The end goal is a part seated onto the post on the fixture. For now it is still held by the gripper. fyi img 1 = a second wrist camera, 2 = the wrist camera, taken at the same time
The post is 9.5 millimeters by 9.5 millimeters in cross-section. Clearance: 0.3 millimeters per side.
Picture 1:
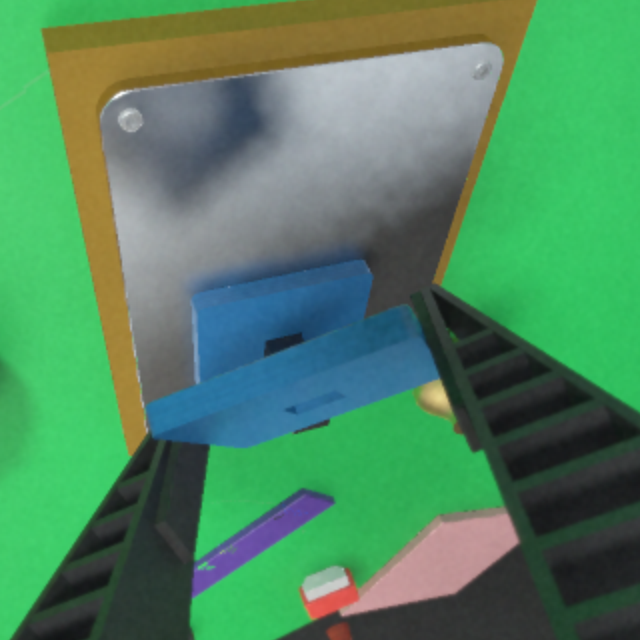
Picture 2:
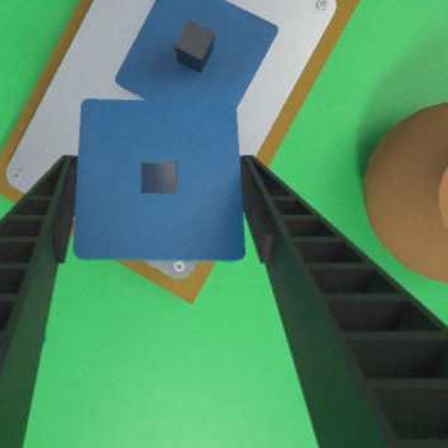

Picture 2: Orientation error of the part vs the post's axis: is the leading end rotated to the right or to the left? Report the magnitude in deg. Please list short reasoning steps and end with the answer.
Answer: Leading end at (158, 180)
10 mm back along its center line: (161, 170)
If it were straight, that would be at (154, 182)
The difference has a component of 5.9 px to the right
At about 3.8 px/mm, that's 5.9 / 3.8 = 1.6 mm
Its rear end leans asin(1.6 / 10) = 9° that way, so its leading end points to the left
Answer: 9° left
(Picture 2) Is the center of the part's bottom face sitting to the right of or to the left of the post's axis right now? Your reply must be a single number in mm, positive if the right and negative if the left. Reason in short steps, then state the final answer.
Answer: Leading end at (158, 180), post at (194, 39)
Gap along the axis ≈ 15.7 mm
Pushed straight on, it lands at (162, 178)
Its miss has a component of 32.8 px to the left
Scale that way ≈ 3.18 px/mm
Offset = 32.8 / 3.18 = 10.3 mm
Answer: -10.3
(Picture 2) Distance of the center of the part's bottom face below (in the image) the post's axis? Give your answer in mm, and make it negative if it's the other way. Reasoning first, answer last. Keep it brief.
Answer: Leading end at (158, 180), post at (194, 39)
Gap along the axis ≈ 15.7 mm
Pushed straight on, it lands at (162, 178)
Its miss has a component of 138.1 px toward the bottom of the picture
Scale that way ≈ 3.17 px/mm
Offset = 138.1 / 3.17 = 43.6 mm
Answer: 43.6
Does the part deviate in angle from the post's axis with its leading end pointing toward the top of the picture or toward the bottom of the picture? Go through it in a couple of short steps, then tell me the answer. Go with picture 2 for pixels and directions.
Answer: Leading end at (158, 180)
10 mm back along its center line: (161, 170)
If it were straight, that would be at (154, 182)
The difference has a component of 11.9 px toward the top of the picture
At about 3.81 px/mm, that's 11.9 / 3.81 = 3.1 mm
Its rear end leans asin(3.1 / 10) = 18° that way, so its leading end points toward the bottom of the picture
Answer: down
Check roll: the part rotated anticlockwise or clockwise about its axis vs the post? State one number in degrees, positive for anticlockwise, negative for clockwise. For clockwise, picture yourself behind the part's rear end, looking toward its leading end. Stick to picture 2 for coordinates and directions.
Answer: 28
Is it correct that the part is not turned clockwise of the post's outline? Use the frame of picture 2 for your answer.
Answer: Yes
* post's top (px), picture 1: (313, 419)
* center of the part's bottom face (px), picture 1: (306, 375)
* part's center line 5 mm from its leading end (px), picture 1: (314, 401)
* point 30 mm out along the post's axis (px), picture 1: (361, 530)
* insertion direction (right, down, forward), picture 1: [-0.32, -0.75, 0.58]
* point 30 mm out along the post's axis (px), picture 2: (194, 9)
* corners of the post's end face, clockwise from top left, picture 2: (188, 19), (215, 32), (201, 59), (174, 46)
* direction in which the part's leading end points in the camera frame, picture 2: [-0.04, 0.32, 0.95]
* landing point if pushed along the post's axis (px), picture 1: (278, 312)
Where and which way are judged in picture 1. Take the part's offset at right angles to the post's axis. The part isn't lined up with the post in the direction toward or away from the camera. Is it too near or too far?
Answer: Too near
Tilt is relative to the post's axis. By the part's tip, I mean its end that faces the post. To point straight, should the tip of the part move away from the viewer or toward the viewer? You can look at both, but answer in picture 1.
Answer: away
